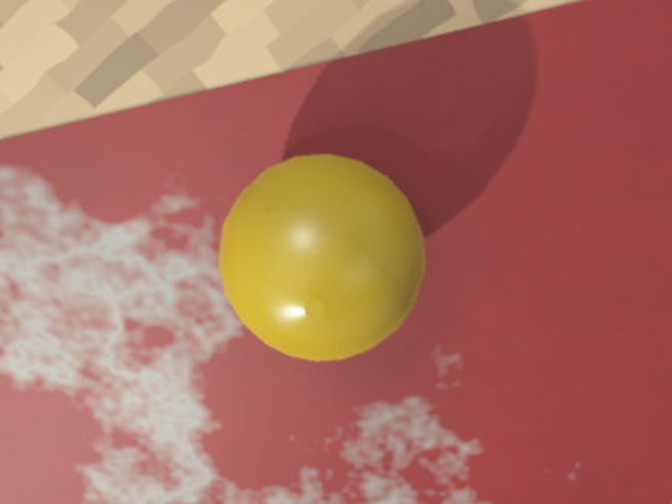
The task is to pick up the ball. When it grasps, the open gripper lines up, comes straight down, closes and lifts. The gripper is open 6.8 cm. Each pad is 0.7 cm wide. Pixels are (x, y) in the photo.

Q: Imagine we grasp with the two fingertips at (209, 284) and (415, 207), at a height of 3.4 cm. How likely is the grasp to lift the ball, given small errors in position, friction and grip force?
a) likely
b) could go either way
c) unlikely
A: a
